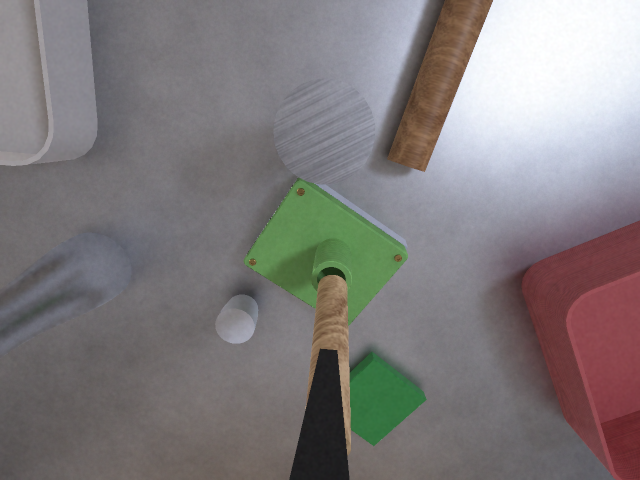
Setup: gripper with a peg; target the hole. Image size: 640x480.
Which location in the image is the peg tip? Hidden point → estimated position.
(332, 287)

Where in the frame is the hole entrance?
(331, 280)

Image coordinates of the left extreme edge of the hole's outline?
(317, 278)

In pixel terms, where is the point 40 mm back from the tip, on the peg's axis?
(330, 342)

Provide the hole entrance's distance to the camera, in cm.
19.4 cm

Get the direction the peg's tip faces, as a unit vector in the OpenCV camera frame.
[0.05, -0.45, 0.89]

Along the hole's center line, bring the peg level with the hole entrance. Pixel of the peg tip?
(333, 279)

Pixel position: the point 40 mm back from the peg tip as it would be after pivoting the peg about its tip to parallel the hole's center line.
(329, 335)

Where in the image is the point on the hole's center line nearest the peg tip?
(330, 287)

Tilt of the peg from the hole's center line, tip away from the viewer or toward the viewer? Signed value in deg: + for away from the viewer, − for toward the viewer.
-5

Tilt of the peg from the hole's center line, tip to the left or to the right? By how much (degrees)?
left, 1 deg

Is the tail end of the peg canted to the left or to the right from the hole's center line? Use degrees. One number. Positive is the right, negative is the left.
1

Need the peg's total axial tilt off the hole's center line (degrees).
5 deg
